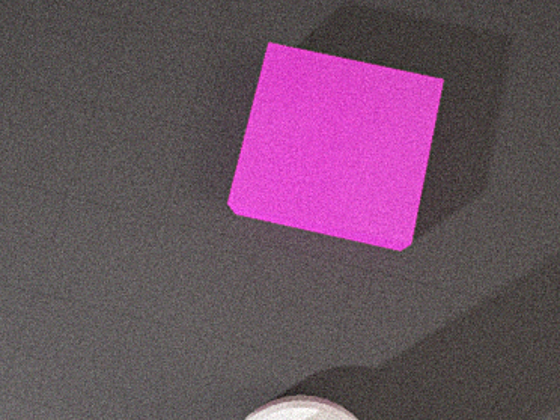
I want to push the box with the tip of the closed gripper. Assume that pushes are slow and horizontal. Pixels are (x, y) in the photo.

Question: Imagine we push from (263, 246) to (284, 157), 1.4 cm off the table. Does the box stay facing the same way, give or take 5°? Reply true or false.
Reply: false
